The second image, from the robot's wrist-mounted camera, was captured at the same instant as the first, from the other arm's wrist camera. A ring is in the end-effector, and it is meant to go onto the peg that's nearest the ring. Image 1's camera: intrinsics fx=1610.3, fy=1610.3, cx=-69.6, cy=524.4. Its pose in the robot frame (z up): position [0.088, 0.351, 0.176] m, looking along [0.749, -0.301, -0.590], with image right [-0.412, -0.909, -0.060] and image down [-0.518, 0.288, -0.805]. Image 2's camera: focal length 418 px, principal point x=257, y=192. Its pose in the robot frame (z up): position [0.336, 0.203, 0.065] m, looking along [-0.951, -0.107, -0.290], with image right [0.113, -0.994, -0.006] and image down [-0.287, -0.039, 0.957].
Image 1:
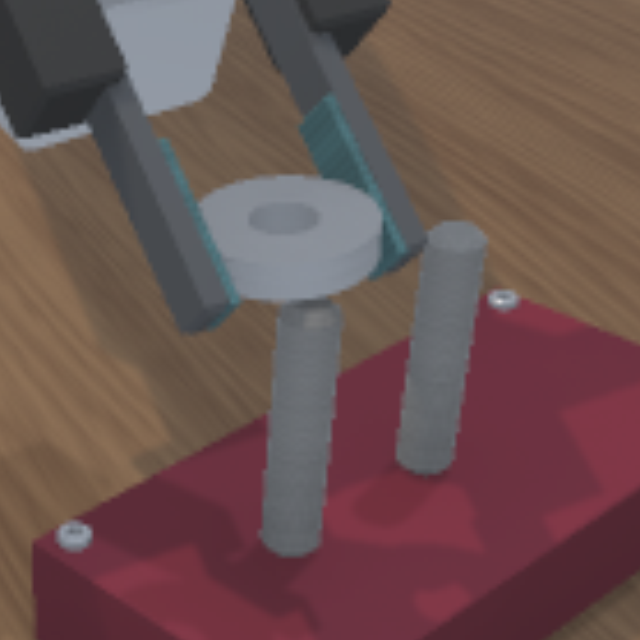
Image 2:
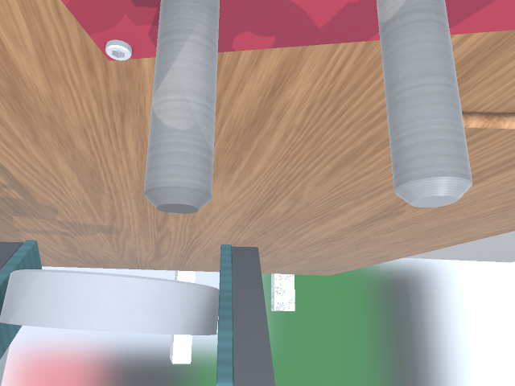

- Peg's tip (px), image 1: x=311, y=301
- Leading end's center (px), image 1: x=283, y=255
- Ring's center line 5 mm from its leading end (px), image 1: x=283, y=225
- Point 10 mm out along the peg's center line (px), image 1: x=316, y=244
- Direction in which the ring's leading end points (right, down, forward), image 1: [0.11, 0.79, 0.61]
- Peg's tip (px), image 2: x=177, y=209
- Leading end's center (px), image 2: x=122, y=282
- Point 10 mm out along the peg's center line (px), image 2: x=173, y=276
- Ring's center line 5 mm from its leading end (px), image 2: x=116, y=318
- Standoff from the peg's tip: 10.9 mm
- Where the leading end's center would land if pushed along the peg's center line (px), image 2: x=129, y=210
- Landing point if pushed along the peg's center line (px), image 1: x=278, y=317
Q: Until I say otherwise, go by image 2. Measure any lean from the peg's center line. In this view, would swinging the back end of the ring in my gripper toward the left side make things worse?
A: Yes
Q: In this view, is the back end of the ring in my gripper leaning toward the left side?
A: Yes
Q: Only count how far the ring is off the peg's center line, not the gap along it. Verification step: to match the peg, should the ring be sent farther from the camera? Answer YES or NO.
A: NO
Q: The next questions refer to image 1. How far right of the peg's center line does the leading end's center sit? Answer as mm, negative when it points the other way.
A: -4.9
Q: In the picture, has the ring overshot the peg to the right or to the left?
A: It has overshot to the left.
